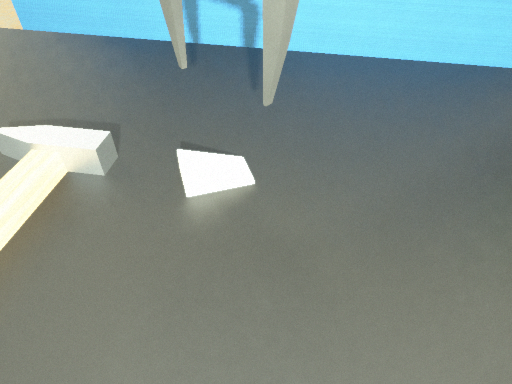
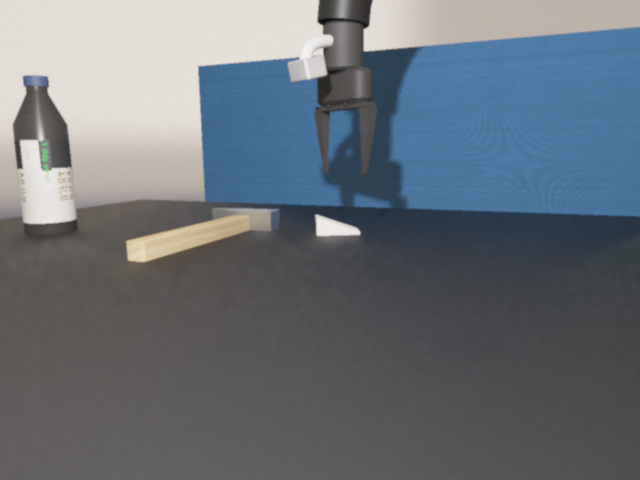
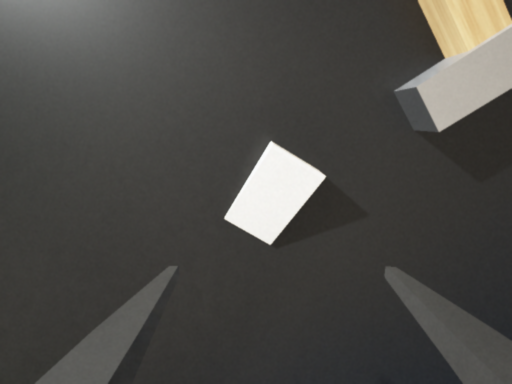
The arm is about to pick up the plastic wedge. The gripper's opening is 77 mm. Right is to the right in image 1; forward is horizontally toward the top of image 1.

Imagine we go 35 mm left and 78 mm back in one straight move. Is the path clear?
Yes.
